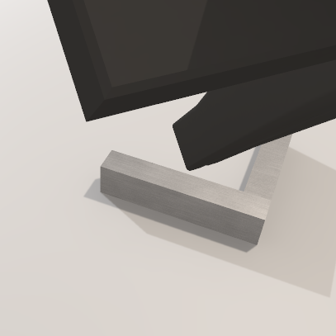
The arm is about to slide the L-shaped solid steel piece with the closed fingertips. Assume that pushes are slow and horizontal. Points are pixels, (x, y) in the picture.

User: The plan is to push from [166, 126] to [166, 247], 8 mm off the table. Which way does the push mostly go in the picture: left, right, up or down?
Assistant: down

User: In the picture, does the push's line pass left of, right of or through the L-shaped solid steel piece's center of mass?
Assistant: Left of it

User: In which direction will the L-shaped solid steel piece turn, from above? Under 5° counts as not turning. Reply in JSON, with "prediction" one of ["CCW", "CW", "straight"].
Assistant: {"prediction": "CCW"}
